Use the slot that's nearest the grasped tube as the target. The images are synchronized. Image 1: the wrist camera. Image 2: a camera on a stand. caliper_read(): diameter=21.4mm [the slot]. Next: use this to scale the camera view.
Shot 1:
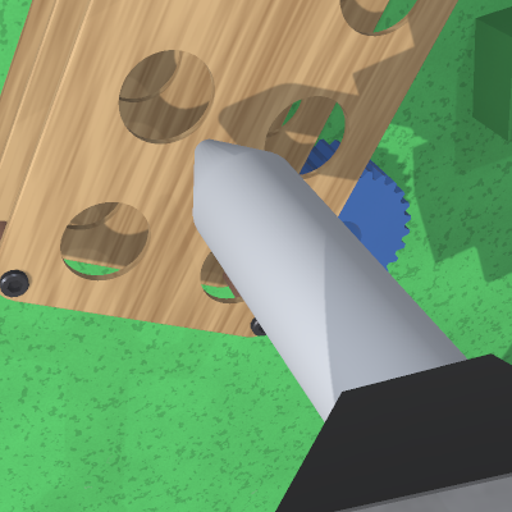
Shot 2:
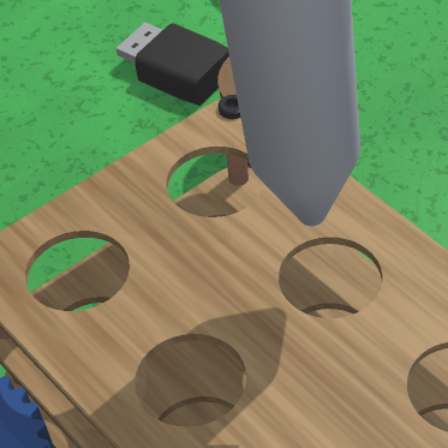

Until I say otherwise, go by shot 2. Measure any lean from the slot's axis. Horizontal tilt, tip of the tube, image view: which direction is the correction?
Left
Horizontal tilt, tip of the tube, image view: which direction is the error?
Right
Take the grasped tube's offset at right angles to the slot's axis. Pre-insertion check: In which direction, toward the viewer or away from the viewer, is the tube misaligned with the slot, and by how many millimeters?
Toward the viewer, 0.6 mm
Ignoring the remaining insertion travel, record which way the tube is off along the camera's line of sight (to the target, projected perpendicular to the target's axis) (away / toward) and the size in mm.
Toward, 0.6 mm
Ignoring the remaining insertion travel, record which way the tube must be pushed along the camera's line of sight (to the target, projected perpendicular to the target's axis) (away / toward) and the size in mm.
Away, 0.6 mm
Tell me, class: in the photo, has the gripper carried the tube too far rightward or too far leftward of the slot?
It has carried it too far leftward.
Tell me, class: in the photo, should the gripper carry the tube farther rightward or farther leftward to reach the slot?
It should carry it farther rightward.
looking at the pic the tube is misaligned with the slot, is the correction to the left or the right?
to the right
